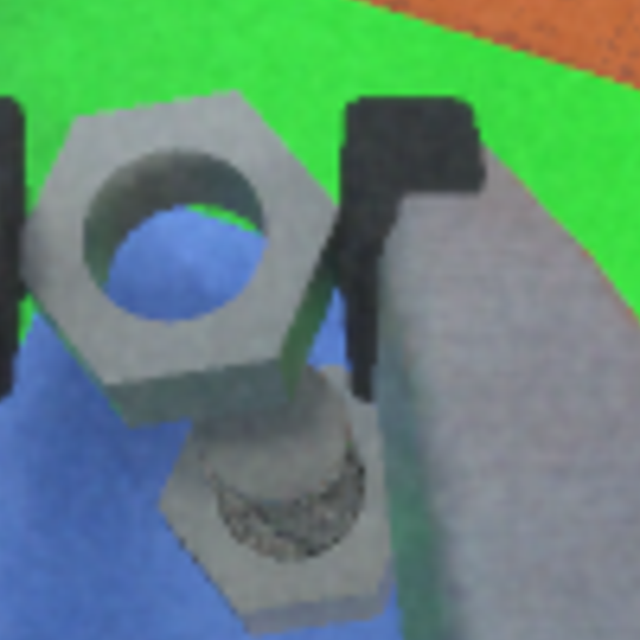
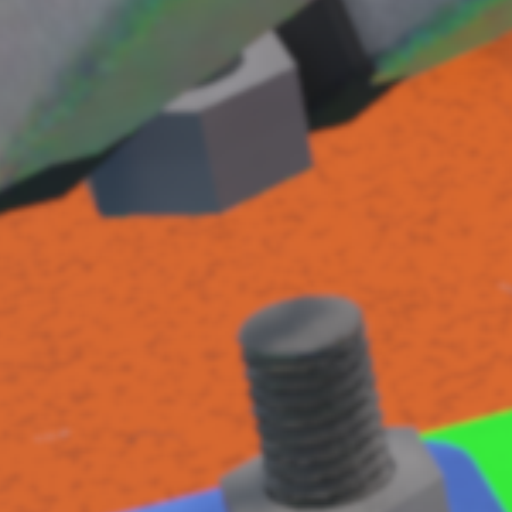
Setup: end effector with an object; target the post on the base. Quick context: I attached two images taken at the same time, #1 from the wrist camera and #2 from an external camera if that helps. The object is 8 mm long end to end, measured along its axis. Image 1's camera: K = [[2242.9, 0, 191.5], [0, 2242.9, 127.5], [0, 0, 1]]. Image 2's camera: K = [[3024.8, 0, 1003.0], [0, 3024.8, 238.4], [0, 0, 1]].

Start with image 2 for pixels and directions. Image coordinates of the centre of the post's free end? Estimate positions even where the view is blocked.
[300, 321]
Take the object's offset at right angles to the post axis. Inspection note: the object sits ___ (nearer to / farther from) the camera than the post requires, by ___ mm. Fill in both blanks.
Farther from, 3 mm
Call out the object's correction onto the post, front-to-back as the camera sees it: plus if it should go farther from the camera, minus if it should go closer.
-3 mm
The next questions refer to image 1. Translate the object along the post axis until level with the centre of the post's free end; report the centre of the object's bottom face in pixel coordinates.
[217, 355]
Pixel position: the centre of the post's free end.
[271, 427]
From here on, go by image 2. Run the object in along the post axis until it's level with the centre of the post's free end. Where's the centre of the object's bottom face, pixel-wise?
[227, 321]
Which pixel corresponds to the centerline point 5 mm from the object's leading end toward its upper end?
[184, 112]
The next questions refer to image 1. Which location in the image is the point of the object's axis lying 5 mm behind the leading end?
[181, 256]
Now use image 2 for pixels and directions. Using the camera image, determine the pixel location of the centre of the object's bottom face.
[196, 172]
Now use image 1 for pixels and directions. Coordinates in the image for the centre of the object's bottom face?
[192, 286]
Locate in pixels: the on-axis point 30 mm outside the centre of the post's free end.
[216, 256]
